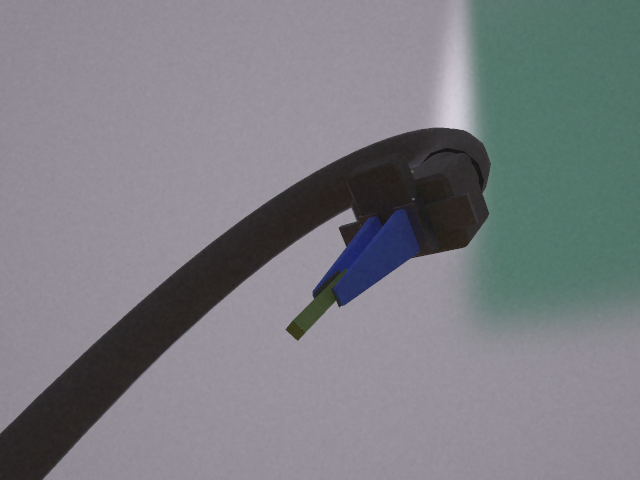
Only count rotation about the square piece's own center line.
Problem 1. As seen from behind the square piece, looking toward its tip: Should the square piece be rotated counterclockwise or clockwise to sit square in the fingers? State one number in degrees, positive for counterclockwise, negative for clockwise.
32
